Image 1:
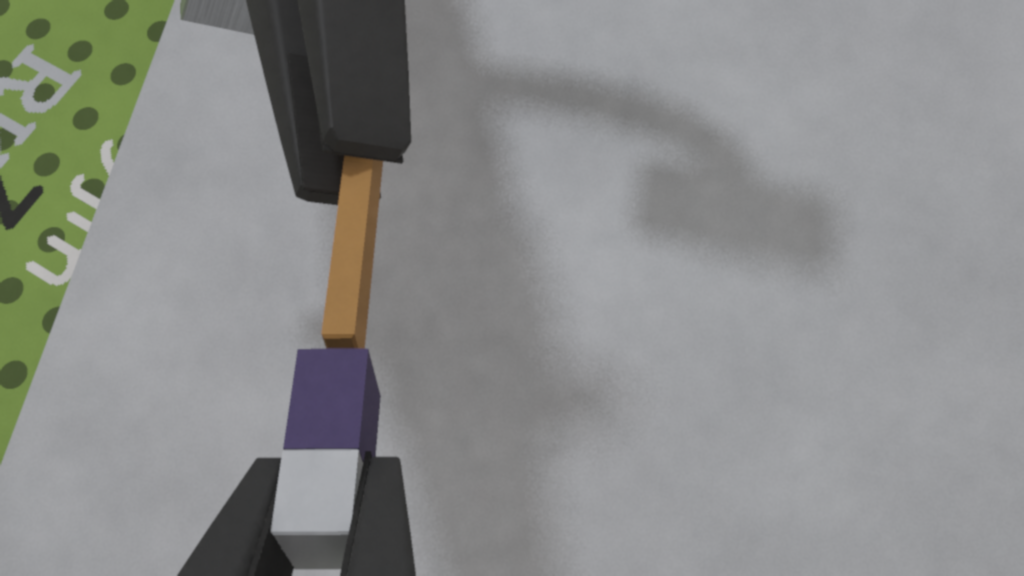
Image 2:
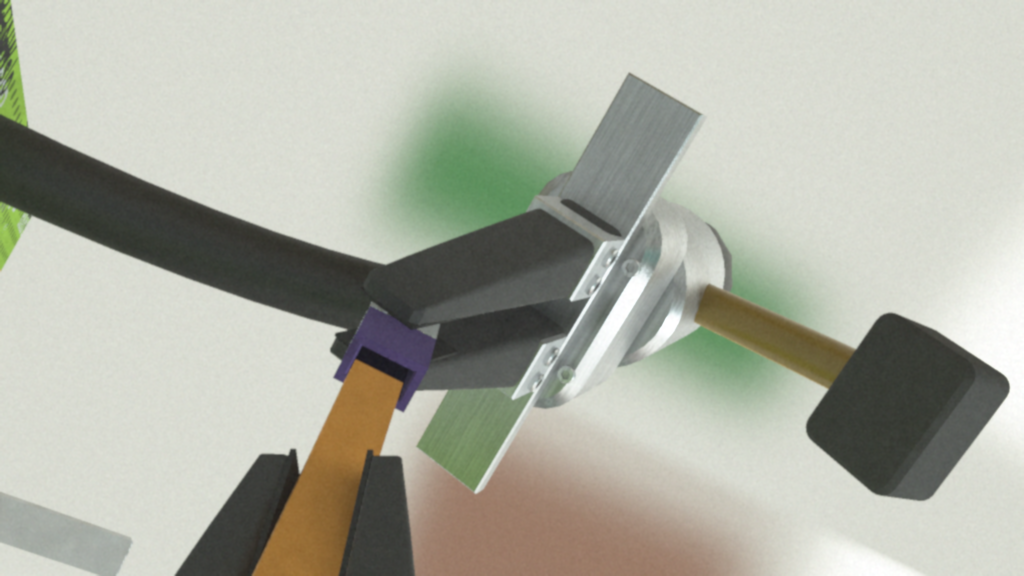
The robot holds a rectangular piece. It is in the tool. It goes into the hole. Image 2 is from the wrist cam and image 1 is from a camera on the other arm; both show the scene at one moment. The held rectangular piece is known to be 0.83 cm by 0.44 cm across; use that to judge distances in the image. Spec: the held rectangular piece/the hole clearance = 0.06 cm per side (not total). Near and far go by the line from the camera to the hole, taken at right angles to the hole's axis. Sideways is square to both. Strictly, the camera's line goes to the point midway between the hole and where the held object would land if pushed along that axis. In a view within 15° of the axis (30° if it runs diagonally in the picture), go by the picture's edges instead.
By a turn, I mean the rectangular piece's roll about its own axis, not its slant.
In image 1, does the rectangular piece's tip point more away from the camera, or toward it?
Toward

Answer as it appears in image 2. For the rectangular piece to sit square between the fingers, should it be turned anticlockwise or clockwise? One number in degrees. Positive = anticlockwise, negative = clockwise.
+28

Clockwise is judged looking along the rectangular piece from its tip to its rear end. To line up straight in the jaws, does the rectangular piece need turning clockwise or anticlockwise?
Clockwise
